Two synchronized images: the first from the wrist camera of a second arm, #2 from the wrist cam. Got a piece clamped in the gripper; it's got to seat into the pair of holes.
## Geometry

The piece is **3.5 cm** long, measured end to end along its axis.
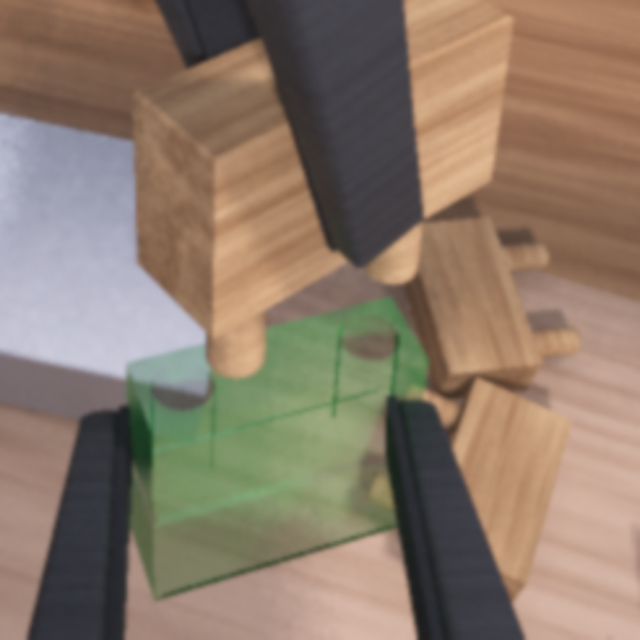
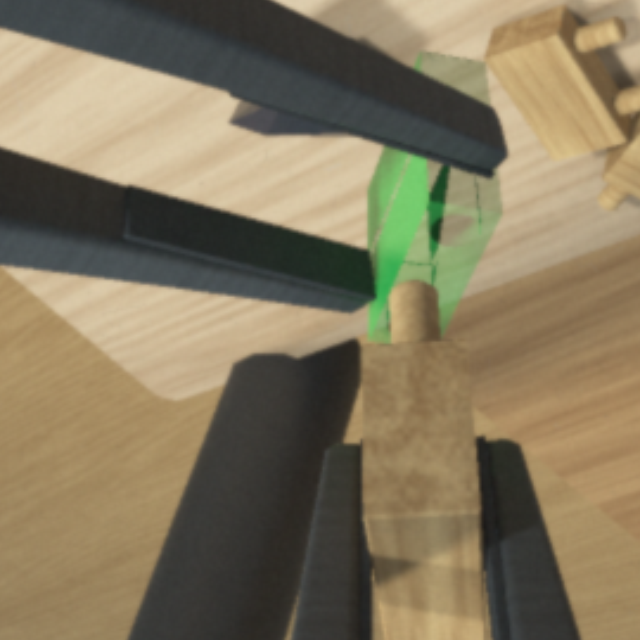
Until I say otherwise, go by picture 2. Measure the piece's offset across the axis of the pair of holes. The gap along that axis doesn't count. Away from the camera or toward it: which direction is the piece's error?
Away from the camera.
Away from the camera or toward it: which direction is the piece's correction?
Toward the camera.
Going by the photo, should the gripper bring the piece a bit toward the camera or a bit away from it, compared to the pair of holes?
A bit toward the camera, 3.1 mm.
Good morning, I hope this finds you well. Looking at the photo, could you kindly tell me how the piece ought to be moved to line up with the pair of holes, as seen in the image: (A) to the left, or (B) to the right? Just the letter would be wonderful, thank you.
B
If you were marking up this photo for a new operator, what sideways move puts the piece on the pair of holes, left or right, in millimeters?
Right, 2.4 mm
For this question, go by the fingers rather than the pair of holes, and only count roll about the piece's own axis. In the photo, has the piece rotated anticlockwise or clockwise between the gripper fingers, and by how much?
It has rotated 3° anticlockwise between the fingers.
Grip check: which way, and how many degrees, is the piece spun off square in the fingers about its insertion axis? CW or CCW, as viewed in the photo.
CCW 3°
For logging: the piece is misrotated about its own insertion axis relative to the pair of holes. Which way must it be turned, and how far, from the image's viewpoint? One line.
clockwise 19 degrees
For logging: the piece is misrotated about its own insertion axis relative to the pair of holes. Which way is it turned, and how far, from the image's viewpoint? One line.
counterclockwise 19 degrees
